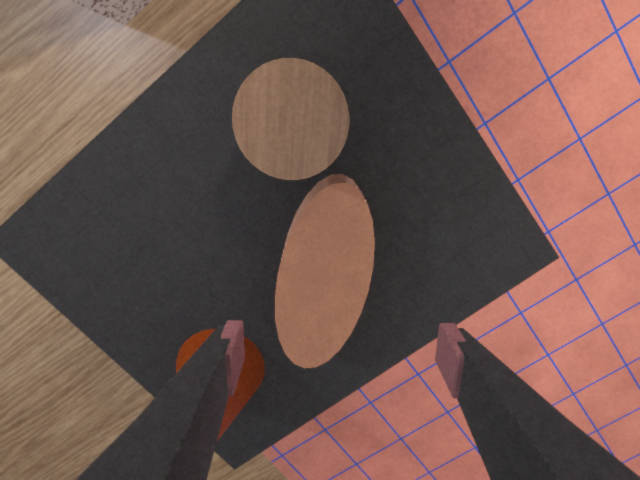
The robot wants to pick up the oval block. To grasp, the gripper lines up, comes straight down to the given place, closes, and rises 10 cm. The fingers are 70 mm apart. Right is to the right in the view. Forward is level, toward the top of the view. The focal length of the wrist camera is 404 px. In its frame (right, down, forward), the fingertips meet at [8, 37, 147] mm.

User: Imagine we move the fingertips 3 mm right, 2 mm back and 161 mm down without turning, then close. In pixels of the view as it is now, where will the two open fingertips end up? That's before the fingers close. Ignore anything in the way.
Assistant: [285, 224] and [379, 225]

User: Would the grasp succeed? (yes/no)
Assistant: yes

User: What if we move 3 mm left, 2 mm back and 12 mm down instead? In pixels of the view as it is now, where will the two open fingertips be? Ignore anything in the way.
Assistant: [242, 326] and [420, 329]

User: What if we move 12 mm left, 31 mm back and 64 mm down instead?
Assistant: [244, 326] and [374, 327]
